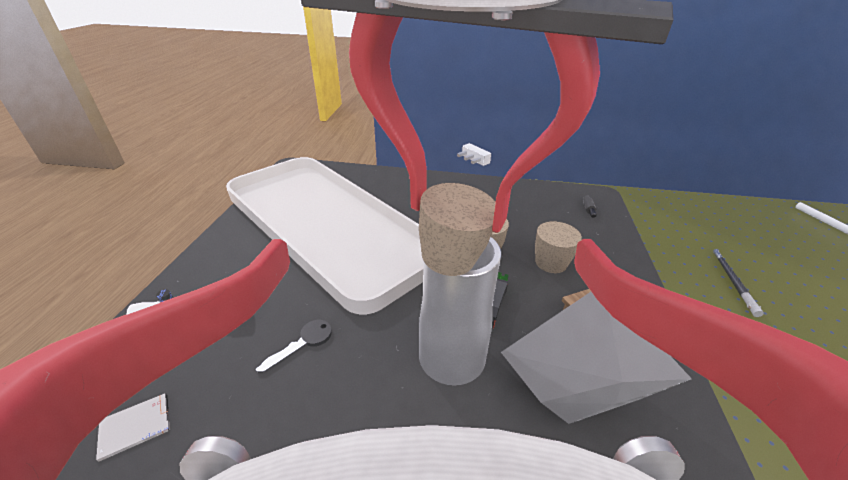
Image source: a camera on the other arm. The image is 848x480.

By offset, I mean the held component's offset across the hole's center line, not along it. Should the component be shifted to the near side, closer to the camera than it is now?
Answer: No
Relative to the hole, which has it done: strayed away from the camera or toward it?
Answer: toward
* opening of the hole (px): (462, 249)
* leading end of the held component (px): (448, 256)
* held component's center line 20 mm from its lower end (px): (455, 224)
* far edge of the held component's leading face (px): (450, 239)
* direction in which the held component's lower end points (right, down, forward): [-0.14, 0.75, 0.64]
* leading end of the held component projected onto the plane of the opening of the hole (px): (447, 263)
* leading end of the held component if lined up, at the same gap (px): (463, 242)
